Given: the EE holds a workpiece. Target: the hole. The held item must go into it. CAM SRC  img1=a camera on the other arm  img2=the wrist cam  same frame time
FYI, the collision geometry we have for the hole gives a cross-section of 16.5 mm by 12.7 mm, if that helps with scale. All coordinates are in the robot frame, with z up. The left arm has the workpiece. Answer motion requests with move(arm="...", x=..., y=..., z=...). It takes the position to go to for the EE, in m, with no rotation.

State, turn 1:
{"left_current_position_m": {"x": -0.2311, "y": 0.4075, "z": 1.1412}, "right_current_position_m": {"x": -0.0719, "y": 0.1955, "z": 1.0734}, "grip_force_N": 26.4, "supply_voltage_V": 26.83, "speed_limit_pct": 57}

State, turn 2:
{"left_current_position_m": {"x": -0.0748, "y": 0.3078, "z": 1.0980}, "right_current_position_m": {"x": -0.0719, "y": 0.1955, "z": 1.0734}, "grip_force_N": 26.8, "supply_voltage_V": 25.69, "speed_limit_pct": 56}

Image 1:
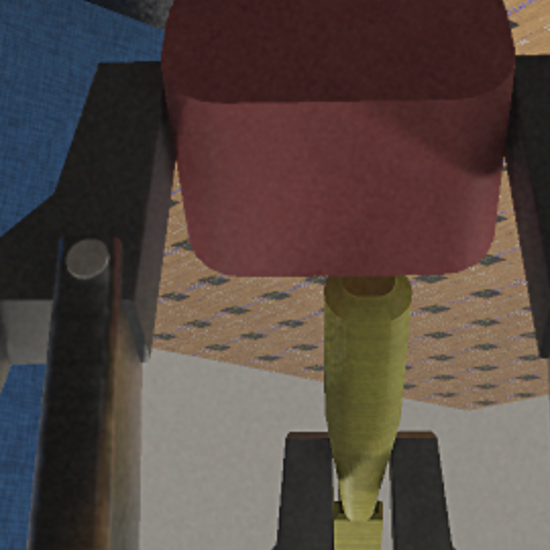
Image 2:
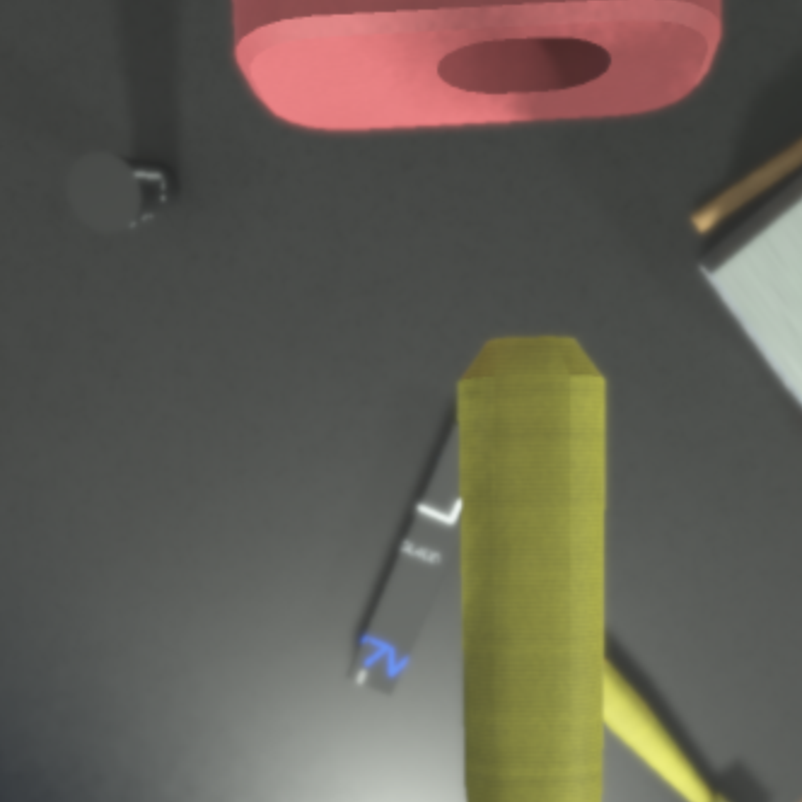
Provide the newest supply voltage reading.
25.69 V
